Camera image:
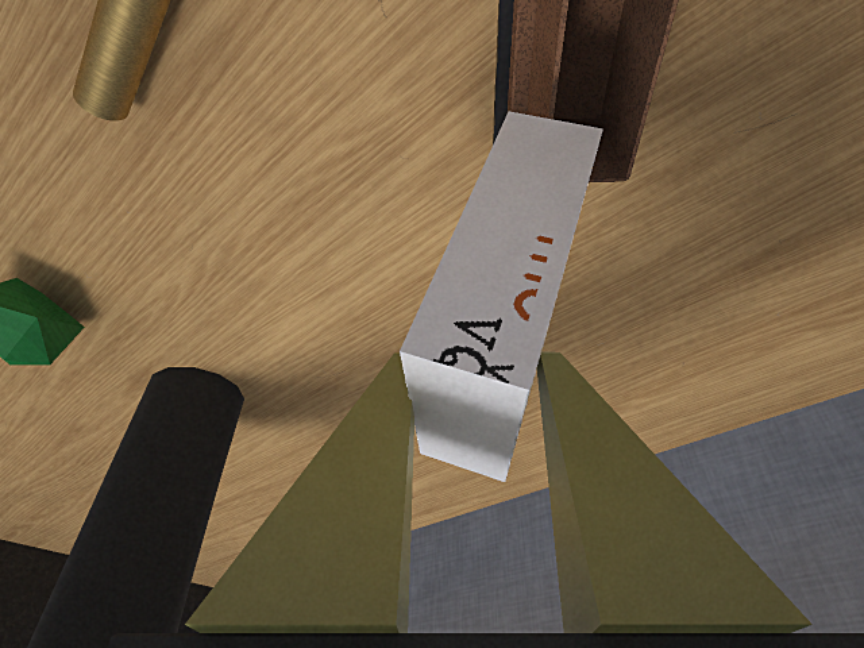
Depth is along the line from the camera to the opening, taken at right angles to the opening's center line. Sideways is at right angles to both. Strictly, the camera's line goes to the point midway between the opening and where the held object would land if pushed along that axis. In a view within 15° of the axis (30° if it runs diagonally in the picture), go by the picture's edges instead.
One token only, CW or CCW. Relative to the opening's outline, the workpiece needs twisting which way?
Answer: CCW
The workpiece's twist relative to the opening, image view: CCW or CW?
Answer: CW
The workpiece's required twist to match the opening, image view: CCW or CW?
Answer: CCW
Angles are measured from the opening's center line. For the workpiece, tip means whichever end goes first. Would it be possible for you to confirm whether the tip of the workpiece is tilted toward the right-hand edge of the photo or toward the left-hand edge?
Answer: It is tilted toward the right-hand edge.
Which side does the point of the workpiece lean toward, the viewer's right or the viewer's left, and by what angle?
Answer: The viewer's right, 21.1°
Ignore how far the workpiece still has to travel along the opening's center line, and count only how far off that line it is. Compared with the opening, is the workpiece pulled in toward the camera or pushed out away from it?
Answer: Pushed out
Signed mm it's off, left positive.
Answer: 24.7 mm
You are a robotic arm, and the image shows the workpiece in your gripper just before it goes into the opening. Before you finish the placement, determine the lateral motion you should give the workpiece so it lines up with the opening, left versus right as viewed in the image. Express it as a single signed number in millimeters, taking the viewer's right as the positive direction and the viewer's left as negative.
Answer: +24.7 mm
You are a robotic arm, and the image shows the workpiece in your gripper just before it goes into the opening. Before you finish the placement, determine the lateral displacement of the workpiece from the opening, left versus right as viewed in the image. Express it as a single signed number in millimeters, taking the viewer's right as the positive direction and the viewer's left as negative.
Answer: -24.7 mm
